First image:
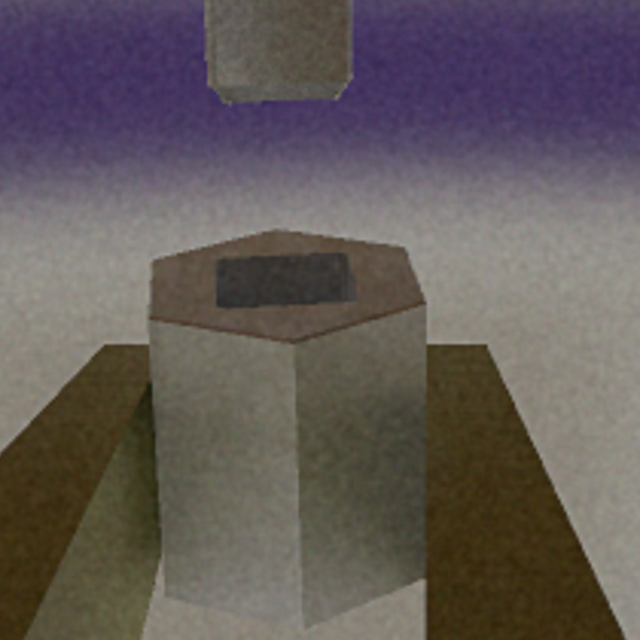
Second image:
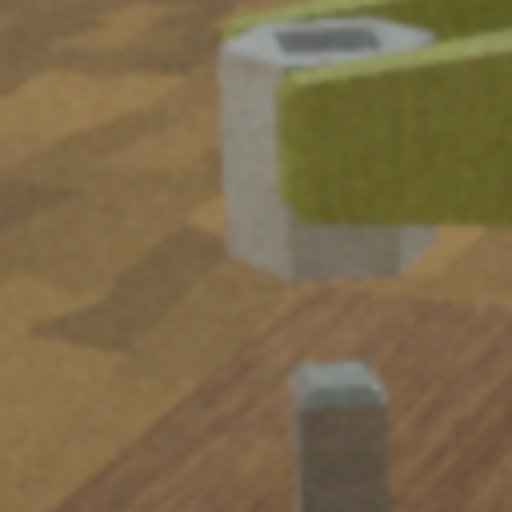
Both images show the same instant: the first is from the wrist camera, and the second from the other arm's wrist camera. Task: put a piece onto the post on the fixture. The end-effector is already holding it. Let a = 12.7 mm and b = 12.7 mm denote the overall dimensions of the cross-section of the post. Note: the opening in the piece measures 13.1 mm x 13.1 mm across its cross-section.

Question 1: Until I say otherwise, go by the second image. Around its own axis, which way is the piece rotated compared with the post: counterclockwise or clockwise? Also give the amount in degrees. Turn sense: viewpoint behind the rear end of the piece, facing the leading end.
0.0°
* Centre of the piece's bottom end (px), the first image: [284, 279]
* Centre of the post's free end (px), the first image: [278, 88]
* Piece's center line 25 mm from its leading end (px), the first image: [291, 511]
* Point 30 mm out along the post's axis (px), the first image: [287, 387]
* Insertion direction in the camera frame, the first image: [0.00, -0.95, -0.33]
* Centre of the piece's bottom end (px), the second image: [332, 248]
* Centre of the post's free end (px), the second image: [337, 374]
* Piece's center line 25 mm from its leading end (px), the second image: [328, 71]
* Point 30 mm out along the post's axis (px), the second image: [331, 170]
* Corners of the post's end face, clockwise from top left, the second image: [296, 363], [368, 357], [379, 386], [305, 392]
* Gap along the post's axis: 19 mm
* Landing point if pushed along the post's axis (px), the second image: [336, 374]
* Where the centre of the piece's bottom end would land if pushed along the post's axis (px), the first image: [278, 87]
